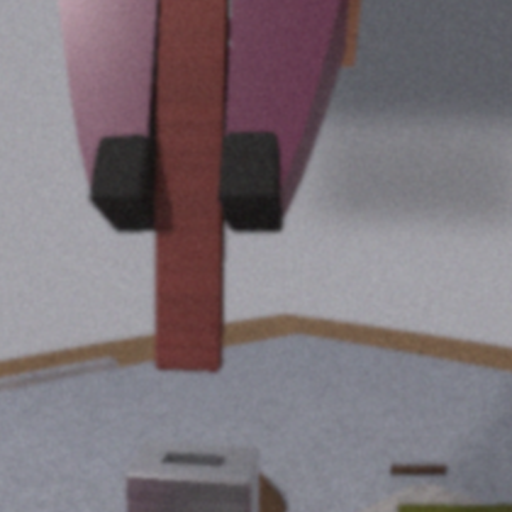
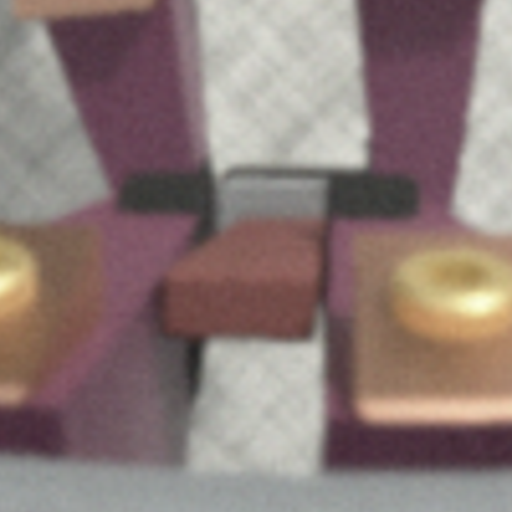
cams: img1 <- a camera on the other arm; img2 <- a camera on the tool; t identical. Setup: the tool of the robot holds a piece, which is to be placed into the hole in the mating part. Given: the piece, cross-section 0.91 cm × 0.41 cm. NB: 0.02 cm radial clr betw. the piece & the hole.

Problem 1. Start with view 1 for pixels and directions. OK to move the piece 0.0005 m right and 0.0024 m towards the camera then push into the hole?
Not yet. That move goes the wrong way. Shift the piece 0.0005 m right and 0.0024 m away from the camera. Then slide it straight in.

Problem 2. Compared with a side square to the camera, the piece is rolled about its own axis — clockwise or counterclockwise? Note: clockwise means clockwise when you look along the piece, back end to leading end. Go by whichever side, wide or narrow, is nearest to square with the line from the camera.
clockwise
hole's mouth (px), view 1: (193, 459)
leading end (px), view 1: (189, 368)
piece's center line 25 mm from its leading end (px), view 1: (191, 188)
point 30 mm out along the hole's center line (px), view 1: (193, 259)
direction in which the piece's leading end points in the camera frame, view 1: [-0.02, 0.96, 0.27]
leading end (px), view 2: (284, 237)
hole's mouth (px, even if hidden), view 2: (289, 247)
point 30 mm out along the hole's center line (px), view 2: (275, 277)
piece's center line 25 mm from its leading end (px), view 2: (269, 260)
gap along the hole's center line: 0.0147 m
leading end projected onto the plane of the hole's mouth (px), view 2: (290, 226)
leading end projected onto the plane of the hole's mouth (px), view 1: (190, 465)
